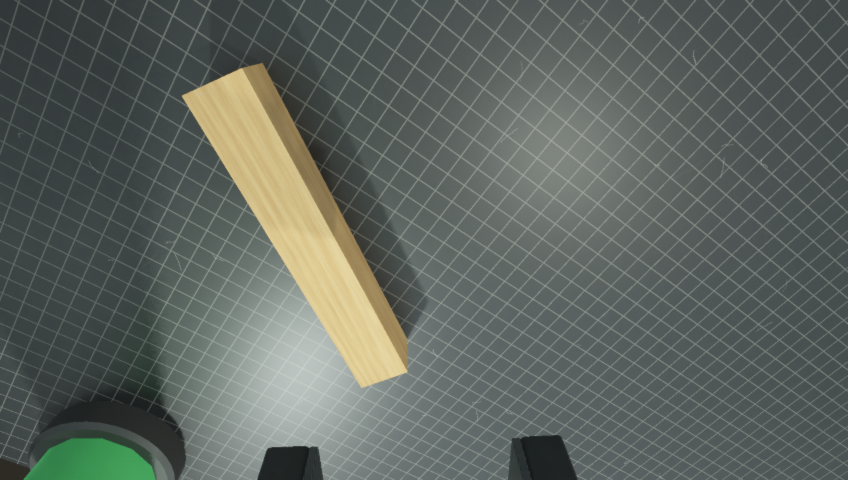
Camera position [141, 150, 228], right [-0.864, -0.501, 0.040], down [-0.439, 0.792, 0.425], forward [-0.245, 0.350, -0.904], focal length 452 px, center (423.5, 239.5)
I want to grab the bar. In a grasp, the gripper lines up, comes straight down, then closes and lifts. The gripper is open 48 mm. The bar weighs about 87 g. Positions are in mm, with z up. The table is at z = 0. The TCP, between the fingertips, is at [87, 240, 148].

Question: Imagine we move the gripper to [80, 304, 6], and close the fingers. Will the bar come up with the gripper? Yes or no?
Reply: Yes
